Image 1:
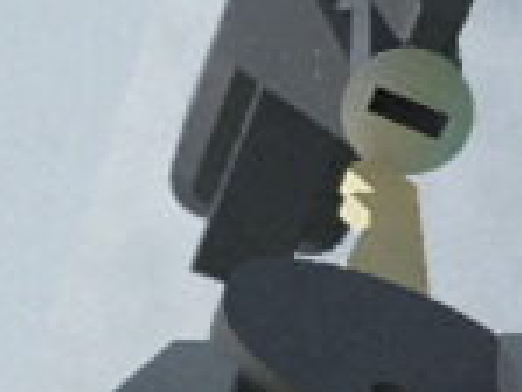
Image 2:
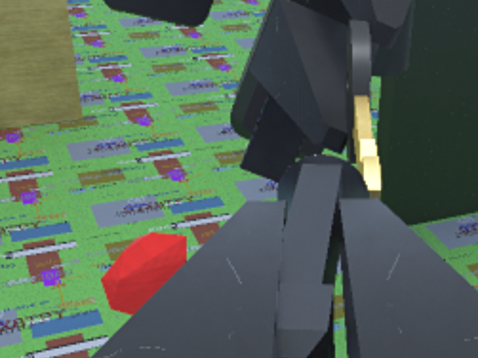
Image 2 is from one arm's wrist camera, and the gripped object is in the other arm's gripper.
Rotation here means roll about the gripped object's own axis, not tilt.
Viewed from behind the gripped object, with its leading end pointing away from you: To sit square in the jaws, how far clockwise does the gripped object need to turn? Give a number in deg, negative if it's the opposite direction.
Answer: -23
